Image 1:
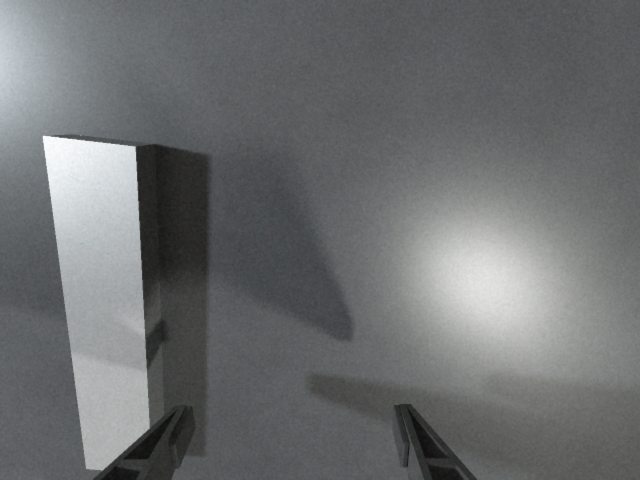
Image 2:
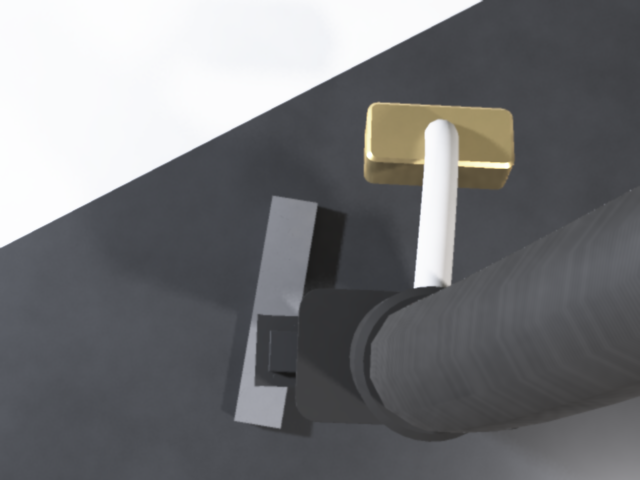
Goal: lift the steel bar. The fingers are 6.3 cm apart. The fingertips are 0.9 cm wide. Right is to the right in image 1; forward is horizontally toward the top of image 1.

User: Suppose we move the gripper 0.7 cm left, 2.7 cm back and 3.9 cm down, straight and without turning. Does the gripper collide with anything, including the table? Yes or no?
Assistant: Yes

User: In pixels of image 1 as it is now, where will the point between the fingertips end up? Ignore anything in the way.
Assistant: [284, 395]

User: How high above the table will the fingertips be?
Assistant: -1.0 cm
